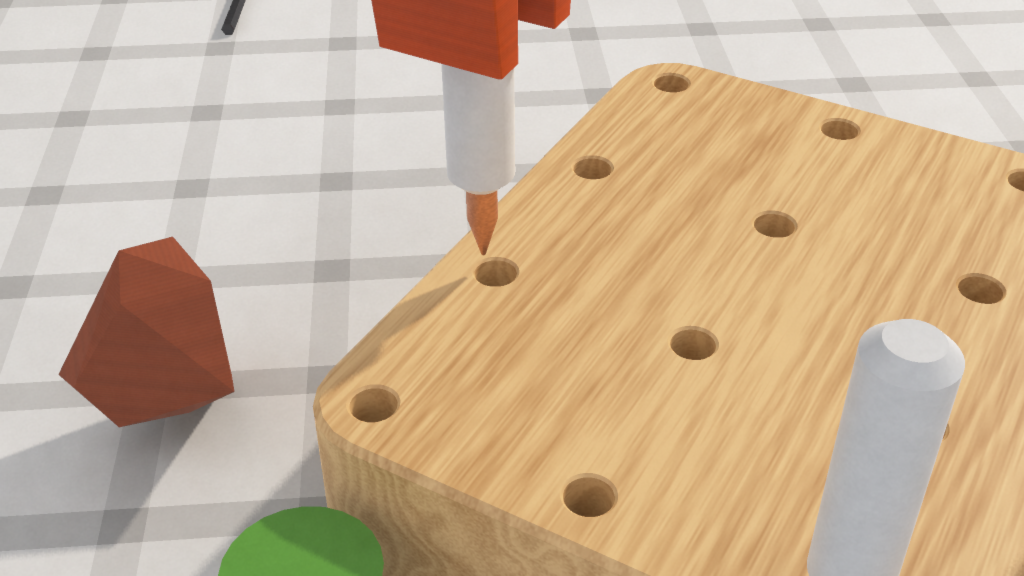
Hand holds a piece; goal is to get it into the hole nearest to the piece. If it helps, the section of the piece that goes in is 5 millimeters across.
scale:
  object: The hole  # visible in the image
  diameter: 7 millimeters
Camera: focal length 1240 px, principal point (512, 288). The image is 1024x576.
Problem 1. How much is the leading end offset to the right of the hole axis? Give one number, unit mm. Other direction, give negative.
-2

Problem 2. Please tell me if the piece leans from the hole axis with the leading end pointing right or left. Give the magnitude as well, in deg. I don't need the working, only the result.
0°

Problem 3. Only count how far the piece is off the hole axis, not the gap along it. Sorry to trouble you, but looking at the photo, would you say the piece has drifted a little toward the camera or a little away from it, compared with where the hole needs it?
away

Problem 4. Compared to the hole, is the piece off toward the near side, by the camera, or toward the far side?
Toward the far side, 1 mm.
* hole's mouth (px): (495, 271)
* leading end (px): (483, 253)
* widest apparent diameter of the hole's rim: 42 px
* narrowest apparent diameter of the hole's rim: 26 px
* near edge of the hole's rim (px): (495, 285)
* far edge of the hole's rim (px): (495, 258)
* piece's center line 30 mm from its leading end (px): (478, 96)
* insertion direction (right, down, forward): [0.00, 0.77, 0.64]
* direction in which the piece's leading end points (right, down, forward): [0.01, 0.76, 0.65]
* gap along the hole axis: 3 mm
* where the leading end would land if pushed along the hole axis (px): (483, 267)
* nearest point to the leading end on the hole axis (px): (495, 258)
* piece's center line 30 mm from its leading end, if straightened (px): (480, 94)
